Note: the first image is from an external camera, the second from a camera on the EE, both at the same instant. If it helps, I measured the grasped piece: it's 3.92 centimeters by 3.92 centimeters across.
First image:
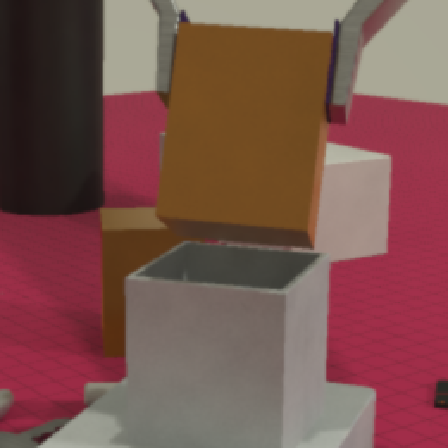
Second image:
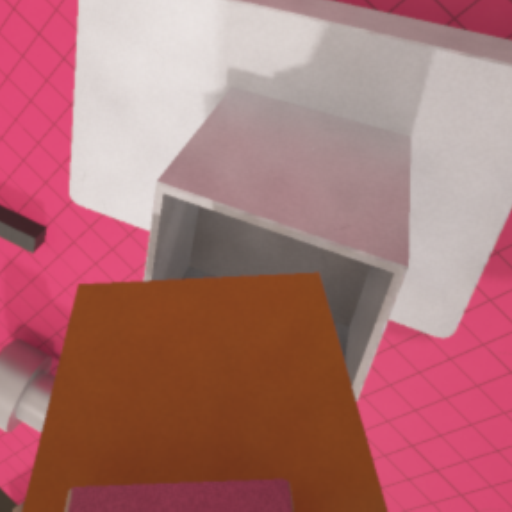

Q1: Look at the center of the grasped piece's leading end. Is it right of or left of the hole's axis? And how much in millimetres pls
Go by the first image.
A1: 2 mm right
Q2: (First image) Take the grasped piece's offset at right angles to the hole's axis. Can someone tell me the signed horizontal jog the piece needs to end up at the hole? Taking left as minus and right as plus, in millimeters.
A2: -2 mm
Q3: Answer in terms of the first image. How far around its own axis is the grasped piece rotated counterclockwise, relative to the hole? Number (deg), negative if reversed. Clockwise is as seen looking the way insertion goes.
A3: +11
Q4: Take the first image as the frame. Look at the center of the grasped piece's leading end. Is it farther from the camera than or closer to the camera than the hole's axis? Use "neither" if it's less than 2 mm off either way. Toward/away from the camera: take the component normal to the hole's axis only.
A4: Closer
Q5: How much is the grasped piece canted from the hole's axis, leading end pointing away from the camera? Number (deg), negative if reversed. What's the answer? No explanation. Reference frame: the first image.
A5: -20
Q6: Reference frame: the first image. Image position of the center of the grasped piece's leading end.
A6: (237, 233)
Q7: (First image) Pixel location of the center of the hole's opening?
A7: (230, 264)
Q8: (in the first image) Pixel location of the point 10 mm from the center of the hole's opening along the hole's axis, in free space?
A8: (231, 229)
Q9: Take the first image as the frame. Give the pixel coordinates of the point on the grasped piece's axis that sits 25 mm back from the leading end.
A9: (249, 142)
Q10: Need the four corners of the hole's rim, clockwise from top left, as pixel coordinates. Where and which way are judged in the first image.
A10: (133, 275), (187, 242), (322, 253), (281, 290)
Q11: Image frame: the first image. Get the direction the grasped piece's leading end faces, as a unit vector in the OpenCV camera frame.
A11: [-0.13, 0.99, -0.03]
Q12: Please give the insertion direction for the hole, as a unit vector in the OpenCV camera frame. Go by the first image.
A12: [0.02, 0.95, 0.30]
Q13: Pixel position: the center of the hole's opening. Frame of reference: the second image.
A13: (251, 317)
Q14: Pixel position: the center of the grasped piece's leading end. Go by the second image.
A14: (204, 362)
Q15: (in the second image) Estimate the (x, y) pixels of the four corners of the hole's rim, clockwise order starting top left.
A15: (163, 193), (394, 273), (334, 434), (141, 350)
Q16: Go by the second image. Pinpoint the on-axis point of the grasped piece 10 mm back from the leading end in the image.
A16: (205, 416)
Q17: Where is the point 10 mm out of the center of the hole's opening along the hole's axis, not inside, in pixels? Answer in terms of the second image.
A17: (236, 358)
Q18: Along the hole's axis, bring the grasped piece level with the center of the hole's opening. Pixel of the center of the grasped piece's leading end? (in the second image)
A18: (222, 320)
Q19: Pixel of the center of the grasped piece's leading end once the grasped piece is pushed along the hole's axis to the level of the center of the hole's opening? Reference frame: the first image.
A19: (237, 270)
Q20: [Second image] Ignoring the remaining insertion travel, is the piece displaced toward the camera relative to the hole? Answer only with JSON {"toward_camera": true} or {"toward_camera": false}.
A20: {"toward_camera": false}
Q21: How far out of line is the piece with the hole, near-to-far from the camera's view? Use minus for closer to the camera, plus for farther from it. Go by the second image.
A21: +4 mm
